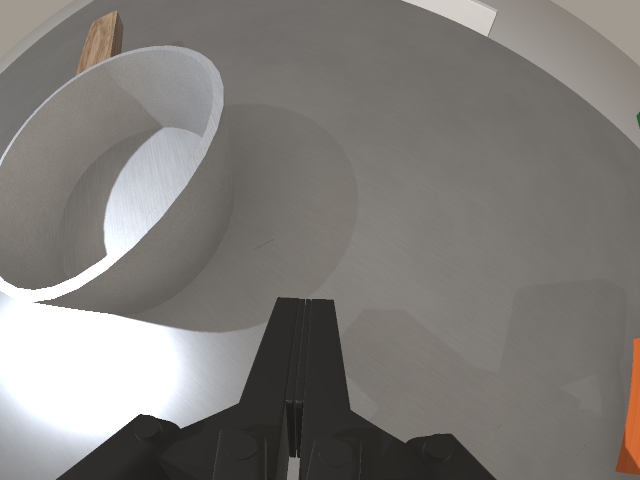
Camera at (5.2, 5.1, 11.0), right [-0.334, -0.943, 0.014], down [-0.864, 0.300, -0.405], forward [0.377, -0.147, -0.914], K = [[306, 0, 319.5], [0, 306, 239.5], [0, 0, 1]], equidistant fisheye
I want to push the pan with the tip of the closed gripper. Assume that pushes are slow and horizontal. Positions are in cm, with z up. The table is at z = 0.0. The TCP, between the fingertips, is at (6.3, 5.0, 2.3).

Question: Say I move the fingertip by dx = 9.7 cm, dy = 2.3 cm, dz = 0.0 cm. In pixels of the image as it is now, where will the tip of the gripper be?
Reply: (186, 121)

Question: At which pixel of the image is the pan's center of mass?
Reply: (113, 172)

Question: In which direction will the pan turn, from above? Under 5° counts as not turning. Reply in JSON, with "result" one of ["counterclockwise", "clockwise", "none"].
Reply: {"result": "counterclockwise"}
